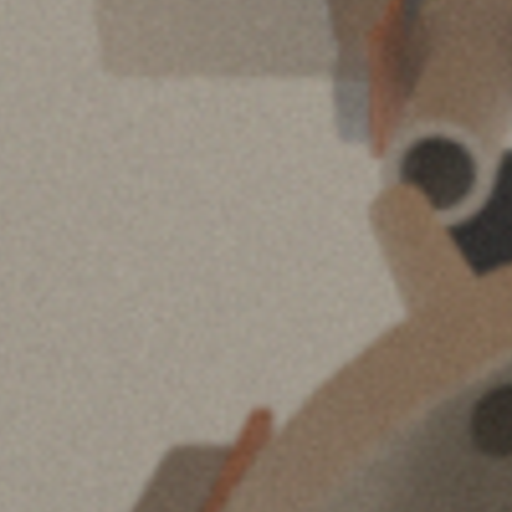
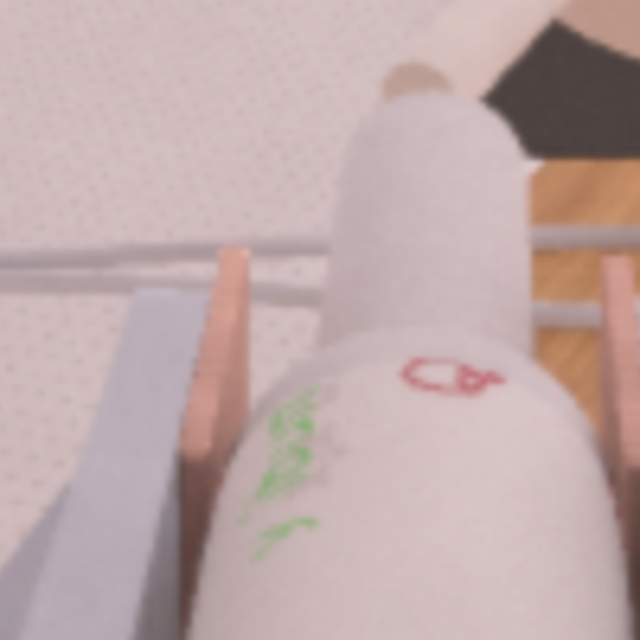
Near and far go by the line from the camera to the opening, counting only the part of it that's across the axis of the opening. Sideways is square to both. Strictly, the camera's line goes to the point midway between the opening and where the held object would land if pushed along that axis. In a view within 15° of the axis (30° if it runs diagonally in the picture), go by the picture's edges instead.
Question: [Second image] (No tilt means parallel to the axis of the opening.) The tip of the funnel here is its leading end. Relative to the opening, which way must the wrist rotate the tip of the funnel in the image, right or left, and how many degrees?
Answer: Right, 19 degrees

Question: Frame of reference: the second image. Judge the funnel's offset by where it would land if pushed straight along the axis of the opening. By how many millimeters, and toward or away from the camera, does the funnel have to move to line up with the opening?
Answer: 2.9 mm toward the camera.

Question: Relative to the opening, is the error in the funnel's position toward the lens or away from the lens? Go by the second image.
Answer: Away from the lens

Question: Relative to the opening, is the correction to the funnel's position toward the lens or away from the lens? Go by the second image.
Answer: Toward the lens

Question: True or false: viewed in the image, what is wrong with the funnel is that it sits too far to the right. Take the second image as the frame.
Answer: False

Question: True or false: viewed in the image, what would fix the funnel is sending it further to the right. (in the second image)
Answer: True
